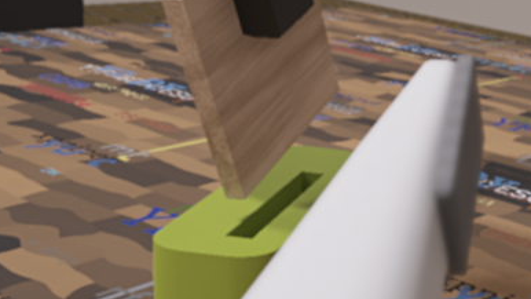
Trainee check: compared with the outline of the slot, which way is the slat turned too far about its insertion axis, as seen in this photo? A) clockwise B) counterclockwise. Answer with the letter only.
A
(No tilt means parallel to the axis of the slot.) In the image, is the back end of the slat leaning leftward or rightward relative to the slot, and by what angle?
Leftward, 14°
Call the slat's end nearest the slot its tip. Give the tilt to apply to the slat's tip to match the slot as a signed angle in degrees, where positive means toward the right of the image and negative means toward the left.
-14°
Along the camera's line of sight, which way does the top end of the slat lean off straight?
Toward the camera
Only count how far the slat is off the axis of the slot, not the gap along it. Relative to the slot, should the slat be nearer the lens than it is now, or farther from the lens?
Nearer
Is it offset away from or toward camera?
Away
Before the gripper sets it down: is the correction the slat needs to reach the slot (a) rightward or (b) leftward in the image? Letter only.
b
